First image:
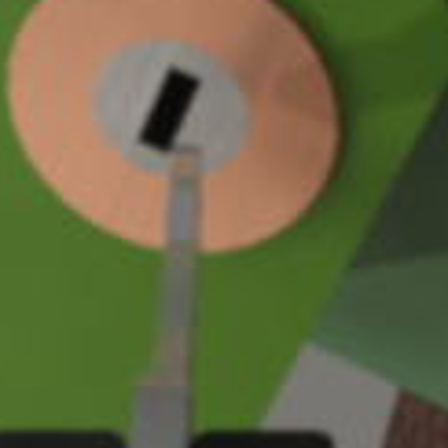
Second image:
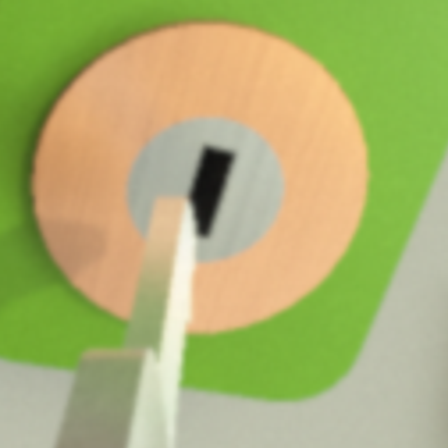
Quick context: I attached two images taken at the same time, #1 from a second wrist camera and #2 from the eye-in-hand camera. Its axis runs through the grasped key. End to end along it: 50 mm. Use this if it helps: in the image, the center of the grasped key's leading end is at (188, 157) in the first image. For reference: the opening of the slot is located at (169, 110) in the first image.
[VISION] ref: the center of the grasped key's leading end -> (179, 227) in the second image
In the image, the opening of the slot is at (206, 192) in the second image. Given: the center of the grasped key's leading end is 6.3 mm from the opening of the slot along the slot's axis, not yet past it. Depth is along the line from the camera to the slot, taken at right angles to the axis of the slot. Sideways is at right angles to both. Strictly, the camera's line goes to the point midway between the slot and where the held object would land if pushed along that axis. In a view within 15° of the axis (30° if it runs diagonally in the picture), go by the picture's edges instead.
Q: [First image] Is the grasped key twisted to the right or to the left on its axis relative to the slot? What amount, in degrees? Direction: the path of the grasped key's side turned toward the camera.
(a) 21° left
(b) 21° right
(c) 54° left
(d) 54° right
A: a

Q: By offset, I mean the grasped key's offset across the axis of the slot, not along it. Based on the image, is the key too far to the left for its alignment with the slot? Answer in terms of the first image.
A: No

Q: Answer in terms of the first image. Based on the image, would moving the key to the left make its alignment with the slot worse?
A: No
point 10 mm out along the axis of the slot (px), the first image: (138, 173)
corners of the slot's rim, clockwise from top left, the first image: (169, 64), (202, 79), (168, 155), (136, 140)
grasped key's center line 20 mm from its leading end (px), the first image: (176, 325)
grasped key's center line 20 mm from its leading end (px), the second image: (158, 350)
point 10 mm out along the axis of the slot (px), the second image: (225, 248)
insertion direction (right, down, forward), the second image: [-0.24, -0.61, 0.75]
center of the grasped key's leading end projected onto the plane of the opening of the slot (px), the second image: (169, 193)
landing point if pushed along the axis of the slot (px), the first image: (205, 118)

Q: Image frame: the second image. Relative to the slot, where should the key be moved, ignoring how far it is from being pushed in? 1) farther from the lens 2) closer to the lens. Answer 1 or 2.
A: 1

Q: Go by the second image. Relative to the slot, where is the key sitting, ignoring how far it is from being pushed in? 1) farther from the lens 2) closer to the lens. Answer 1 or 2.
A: 2
